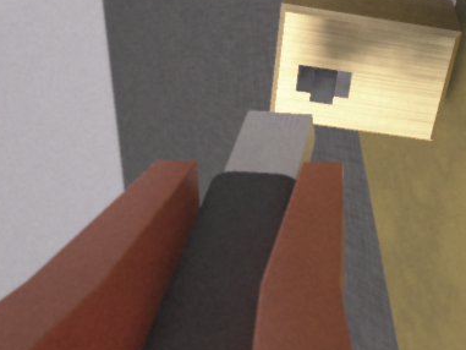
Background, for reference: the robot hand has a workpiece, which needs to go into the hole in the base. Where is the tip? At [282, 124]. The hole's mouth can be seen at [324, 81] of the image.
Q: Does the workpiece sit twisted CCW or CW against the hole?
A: It sits twisted 9° CCW.
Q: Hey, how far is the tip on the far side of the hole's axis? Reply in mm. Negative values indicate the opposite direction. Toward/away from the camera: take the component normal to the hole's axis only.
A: -1.8
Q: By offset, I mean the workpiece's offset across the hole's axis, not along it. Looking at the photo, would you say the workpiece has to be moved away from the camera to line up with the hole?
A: Yes
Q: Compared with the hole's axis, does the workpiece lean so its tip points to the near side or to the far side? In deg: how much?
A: Near side, 12°
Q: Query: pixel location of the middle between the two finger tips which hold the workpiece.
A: [252, 221]
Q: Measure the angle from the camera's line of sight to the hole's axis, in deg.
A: 32°
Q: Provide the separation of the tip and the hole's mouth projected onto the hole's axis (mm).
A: 20.3 mm
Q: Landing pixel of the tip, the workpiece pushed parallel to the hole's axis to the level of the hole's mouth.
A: [298, 69]
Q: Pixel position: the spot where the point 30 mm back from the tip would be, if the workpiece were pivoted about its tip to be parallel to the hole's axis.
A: [243, 259]
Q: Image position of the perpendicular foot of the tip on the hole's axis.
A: [312, 138]
